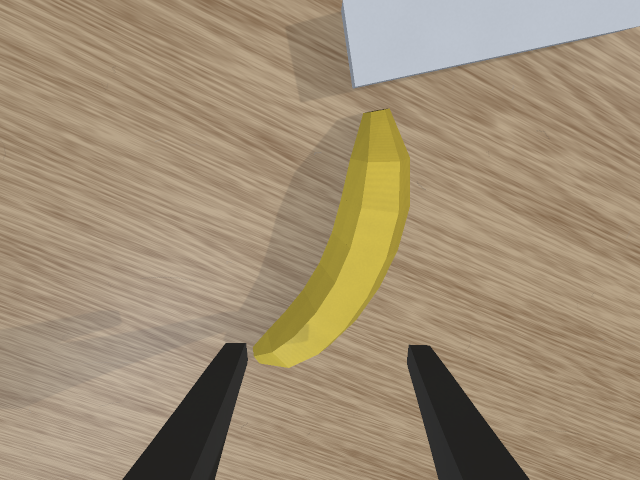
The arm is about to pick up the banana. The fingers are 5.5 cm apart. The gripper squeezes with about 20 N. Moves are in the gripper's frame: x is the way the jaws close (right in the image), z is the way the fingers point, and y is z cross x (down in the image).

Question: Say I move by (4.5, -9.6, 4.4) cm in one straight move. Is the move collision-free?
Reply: No
